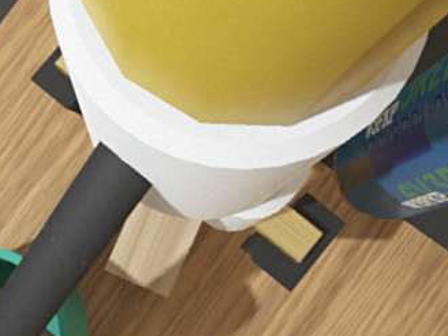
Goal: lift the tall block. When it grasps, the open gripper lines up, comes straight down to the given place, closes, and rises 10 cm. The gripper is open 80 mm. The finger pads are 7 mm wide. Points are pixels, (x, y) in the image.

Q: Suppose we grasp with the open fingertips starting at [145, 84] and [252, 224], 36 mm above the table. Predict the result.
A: It slips out as the fingers close.
